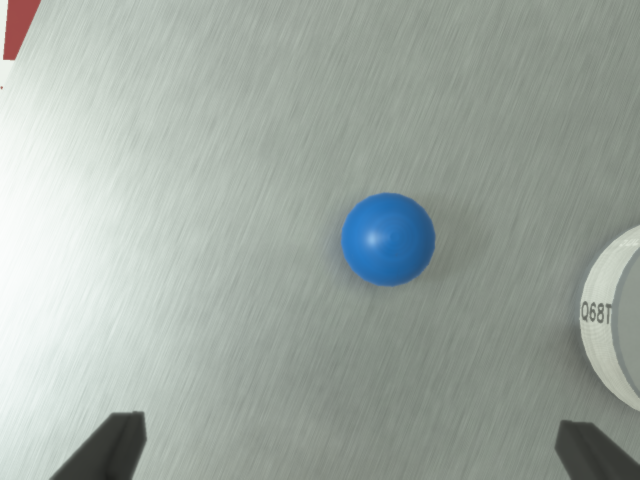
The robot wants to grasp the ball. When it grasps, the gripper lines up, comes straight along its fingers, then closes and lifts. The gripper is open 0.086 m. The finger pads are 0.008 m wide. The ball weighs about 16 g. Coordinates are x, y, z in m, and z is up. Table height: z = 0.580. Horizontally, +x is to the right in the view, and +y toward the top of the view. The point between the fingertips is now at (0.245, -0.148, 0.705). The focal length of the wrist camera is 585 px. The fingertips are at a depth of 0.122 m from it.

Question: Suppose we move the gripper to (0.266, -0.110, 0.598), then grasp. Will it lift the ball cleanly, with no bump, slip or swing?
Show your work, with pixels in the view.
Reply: Open fingertips: (275, 254) and (492, 259)
Their height above the table: 0.018 m
Way in: clear.
The fingers overlap it by 0.016 m from their tips.
Width at the pads: 0.035 m
Once gripped, the pads press on it about 20° from head-on.
Weight: about 16 g
Center of mass: (387, 239)
The pads can hold that.
Answer: Yes.

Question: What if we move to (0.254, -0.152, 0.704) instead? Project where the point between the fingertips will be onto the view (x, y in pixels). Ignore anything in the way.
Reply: (394, 447)

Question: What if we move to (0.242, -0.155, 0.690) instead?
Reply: (335, 443)

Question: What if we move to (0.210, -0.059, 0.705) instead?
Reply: (187, 13)

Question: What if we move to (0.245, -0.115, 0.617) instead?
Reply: (334, 270)

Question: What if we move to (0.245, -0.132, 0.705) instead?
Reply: (352, 354)

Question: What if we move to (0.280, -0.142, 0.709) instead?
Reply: (522, 402)

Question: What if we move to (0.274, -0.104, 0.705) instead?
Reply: (486, 220)
